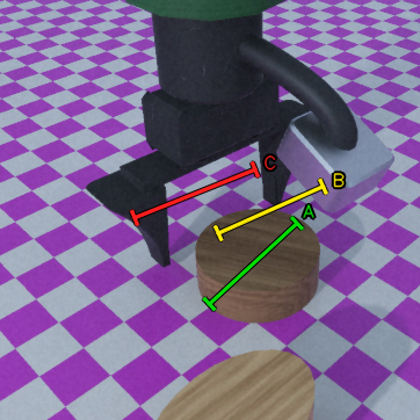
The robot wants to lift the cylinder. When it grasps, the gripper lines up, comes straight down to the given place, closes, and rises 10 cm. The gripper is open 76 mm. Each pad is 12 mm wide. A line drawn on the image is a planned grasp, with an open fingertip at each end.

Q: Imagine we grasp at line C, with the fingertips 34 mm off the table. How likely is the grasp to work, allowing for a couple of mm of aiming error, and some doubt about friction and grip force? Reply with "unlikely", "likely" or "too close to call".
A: unlikely
